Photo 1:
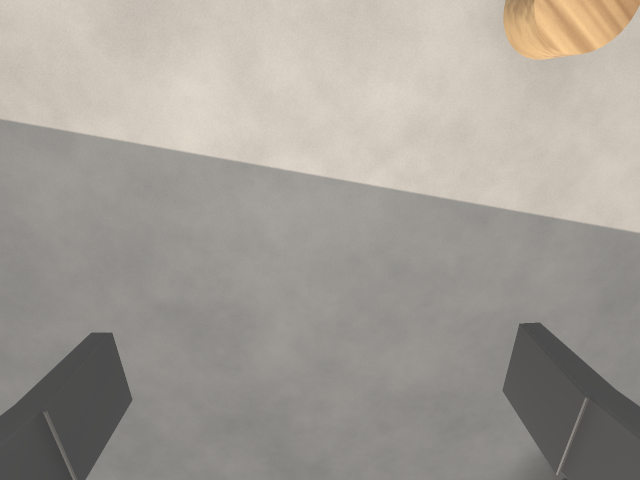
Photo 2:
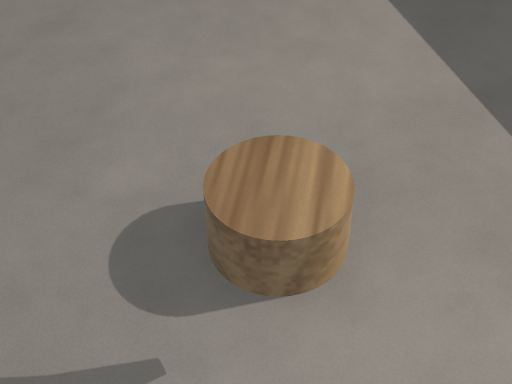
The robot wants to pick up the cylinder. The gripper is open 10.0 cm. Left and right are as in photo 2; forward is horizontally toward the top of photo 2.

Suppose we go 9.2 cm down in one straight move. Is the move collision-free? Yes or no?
Yes
